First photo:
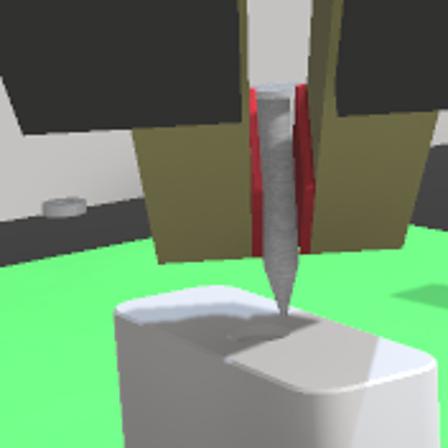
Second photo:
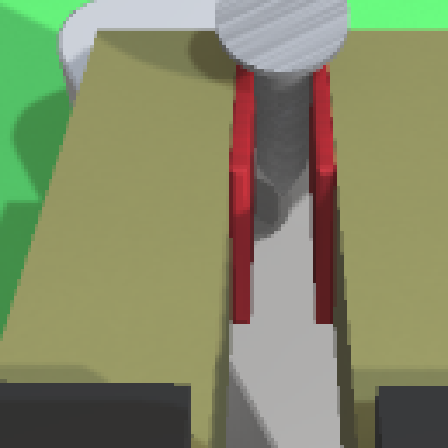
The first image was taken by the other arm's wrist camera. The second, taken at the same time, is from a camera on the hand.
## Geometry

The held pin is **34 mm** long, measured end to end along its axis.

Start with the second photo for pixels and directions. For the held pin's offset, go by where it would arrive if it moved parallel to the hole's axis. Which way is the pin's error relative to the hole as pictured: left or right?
Right

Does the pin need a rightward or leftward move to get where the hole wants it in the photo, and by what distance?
Leftward, 3.8 mm

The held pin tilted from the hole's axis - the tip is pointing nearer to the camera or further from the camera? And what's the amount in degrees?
0°

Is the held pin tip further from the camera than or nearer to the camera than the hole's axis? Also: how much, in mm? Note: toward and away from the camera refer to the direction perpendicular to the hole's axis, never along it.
0.2 mm nearer

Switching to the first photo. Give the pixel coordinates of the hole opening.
(259, 333)

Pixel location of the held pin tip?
(284, 316)

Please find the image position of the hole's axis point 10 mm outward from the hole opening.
(255, 267)

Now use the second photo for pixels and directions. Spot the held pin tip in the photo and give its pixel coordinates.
(282, 192)

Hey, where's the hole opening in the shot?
(247, 201)

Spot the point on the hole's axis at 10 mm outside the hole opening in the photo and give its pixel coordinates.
(245, 157)

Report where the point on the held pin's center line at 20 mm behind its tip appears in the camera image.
(282, 97)

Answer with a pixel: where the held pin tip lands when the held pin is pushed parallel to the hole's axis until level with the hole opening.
(282, 202)

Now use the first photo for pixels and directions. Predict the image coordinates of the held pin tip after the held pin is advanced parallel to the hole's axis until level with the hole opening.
(284, 331)
